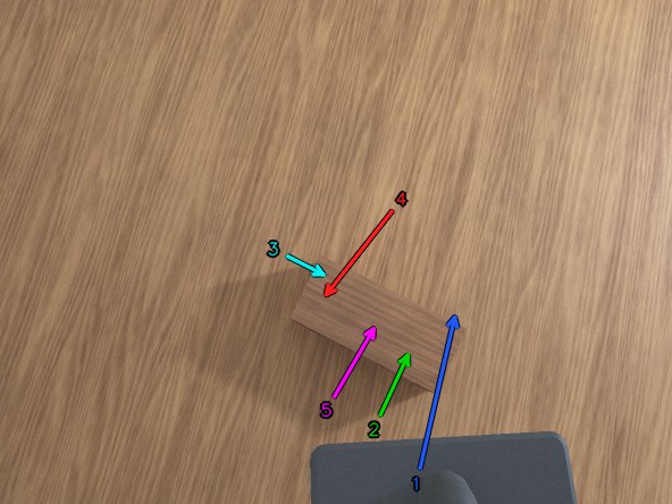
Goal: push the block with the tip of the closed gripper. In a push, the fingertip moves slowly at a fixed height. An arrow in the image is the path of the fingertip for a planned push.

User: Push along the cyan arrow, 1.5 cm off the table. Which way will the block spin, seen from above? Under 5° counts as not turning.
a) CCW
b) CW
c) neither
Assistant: c
